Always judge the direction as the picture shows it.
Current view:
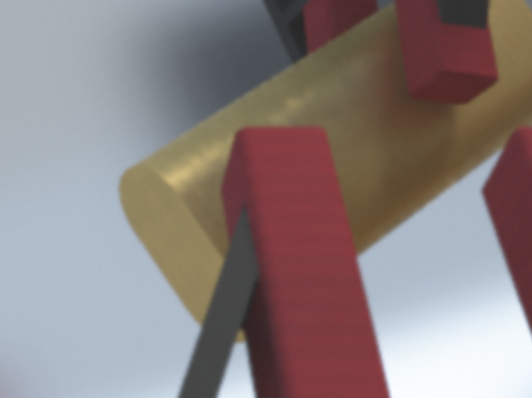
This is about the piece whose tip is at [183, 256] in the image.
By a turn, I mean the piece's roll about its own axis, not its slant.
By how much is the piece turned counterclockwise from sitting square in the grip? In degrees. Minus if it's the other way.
-4
